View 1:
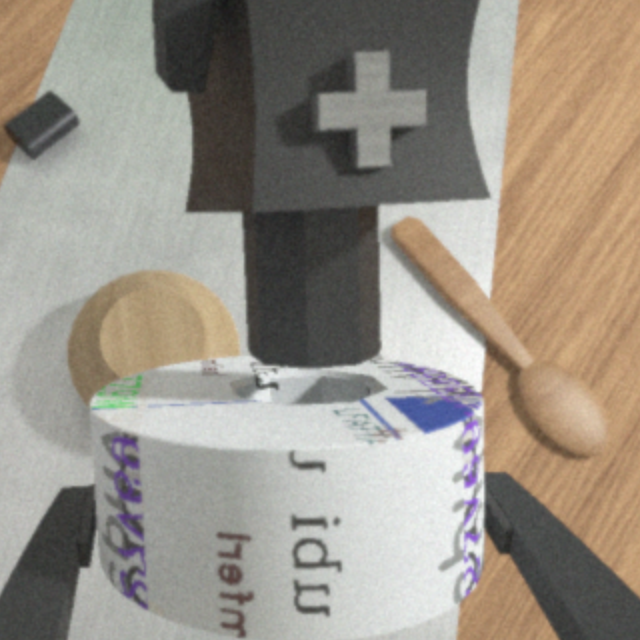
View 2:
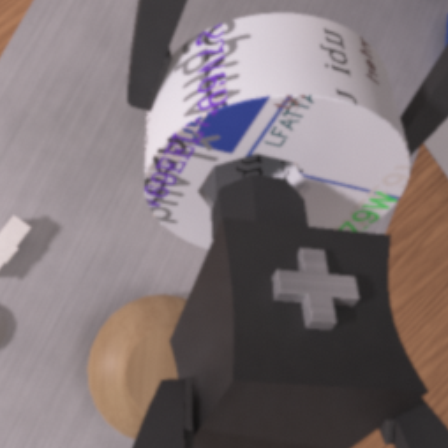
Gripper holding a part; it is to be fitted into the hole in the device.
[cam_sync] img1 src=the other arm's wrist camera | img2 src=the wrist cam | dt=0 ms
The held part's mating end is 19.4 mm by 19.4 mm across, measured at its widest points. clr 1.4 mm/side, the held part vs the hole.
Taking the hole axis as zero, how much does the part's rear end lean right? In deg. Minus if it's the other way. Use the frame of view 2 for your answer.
0
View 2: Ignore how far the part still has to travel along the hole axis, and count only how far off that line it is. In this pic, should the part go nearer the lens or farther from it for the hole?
Farther
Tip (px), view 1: [313, 355]
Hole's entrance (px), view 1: [305, 385]
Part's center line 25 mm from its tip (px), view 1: [308, 197]
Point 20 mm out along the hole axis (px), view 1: [301, 263]
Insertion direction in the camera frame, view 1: [0.05, 0.99, 0.11]
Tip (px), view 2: [256, 201]
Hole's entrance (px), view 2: [253, 189]
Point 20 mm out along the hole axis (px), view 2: [260, 264]
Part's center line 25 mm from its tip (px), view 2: [266, 301]
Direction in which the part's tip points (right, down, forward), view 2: [-0.03, -0.81, 0.58]
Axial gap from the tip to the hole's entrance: 5.4 mm
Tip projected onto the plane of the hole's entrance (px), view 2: [255, 182]
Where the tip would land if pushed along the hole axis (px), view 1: [314, 388]
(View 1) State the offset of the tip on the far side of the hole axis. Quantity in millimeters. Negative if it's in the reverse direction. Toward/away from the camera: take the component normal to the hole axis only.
-2.4
